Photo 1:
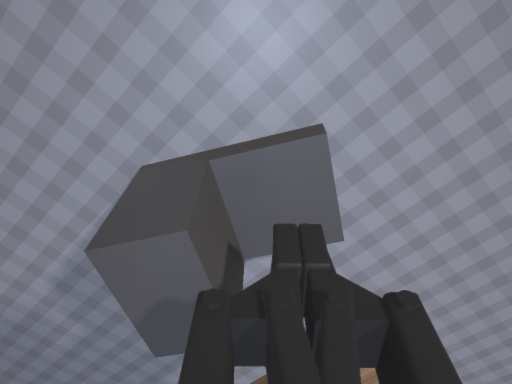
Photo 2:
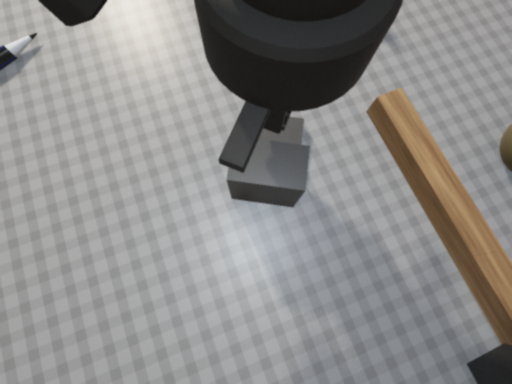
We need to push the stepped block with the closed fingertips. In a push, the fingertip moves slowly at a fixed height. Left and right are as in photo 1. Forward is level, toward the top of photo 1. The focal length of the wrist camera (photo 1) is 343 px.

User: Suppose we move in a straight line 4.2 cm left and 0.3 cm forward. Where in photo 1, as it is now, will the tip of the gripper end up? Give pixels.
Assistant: [160, 241]

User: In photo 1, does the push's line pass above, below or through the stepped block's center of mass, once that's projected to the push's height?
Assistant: Above it

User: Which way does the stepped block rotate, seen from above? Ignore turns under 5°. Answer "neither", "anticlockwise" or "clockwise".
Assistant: anticlockwise

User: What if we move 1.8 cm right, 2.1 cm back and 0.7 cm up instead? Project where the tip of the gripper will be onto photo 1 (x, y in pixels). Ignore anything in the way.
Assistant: [350, 313]
